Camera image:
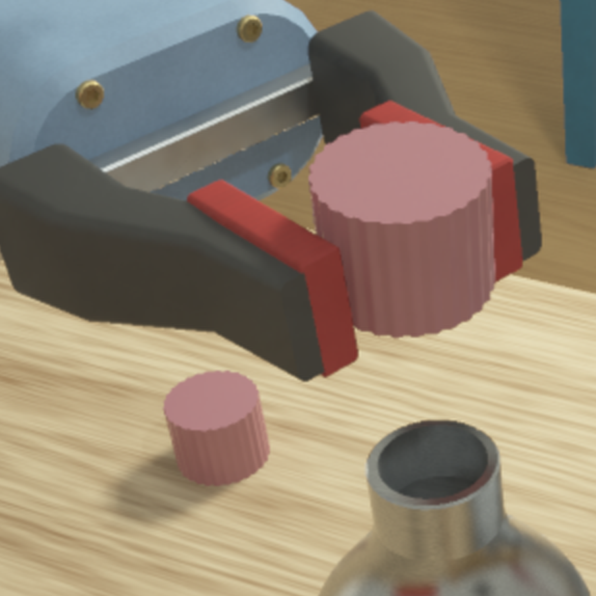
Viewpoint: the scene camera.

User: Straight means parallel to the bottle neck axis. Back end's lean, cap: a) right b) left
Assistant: a
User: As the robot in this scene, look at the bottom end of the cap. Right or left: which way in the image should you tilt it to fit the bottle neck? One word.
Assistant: right
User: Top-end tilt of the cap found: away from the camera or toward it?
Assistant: The top end is tilted 2° toward the camera.
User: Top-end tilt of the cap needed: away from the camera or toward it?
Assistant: The top end needs tilting 2° away from the camera.
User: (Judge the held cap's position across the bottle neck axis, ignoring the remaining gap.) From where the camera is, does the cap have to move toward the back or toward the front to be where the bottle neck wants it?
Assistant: front
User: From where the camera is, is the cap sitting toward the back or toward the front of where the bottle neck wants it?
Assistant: back
